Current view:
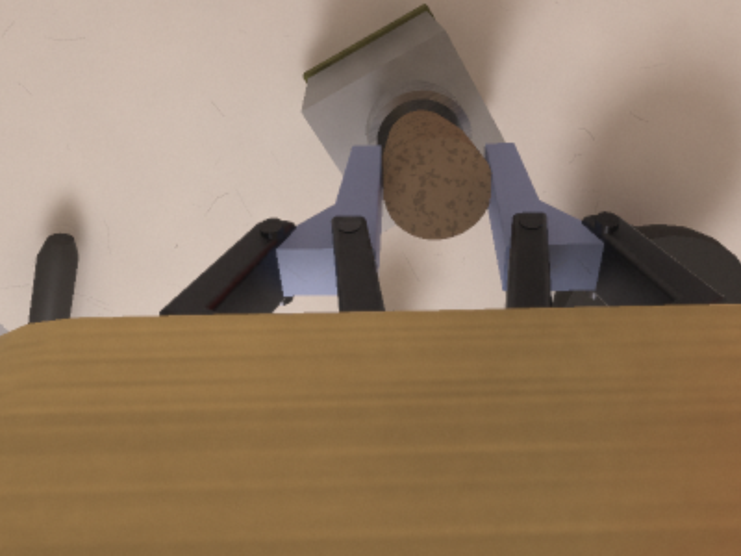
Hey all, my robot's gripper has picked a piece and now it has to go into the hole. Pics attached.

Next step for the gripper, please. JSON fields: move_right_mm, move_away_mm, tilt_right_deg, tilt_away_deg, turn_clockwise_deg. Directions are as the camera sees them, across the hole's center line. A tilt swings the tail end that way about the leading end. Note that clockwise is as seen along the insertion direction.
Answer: {"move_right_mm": 0.0, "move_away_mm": -0.2, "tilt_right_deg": 0, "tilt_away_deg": 0, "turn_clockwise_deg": 0}
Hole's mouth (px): [420, 141]
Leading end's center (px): [420, 142]
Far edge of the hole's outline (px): [434, 179]
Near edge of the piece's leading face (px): [409, 112]
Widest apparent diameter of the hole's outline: 88 px
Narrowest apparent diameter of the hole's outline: 82 px
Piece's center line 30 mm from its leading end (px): [437, 186]
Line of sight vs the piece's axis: 21°
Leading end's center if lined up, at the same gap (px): [420, 141]
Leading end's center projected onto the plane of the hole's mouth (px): [420, 142]
